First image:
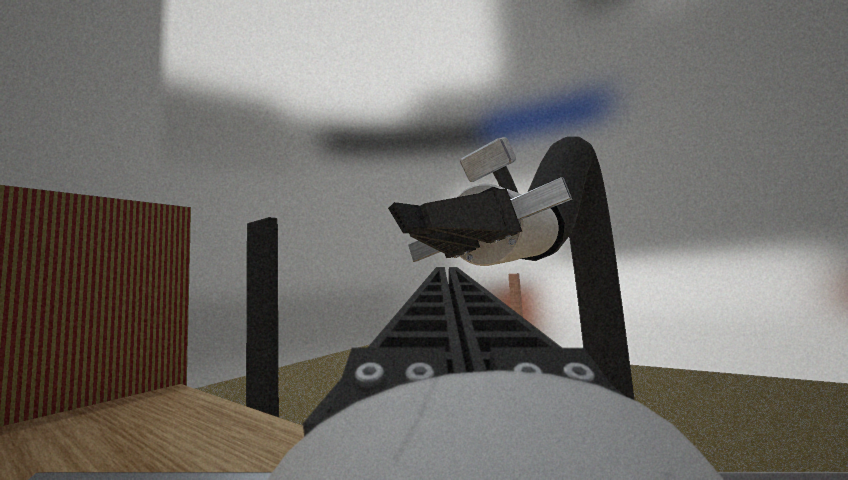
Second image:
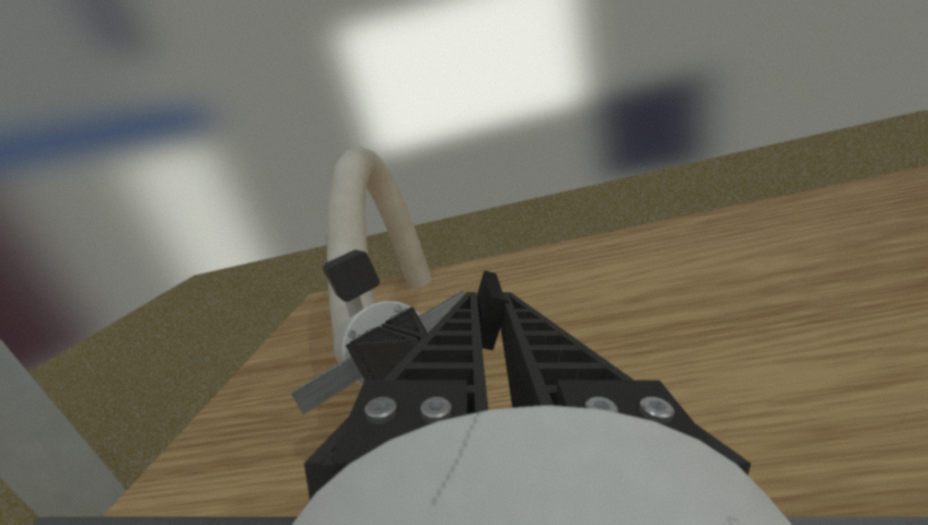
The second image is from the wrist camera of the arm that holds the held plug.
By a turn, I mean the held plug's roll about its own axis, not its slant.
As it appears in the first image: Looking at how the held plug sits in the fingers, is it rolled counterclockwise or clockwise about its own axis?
counterclockwise
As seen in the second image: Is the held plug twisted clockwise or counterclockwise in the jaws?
clockwise
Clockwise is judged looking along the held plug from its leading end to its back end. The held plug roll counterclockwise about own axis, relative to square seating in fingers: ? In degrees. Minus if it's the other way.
+15
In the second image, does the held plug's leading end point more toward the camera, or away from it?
away
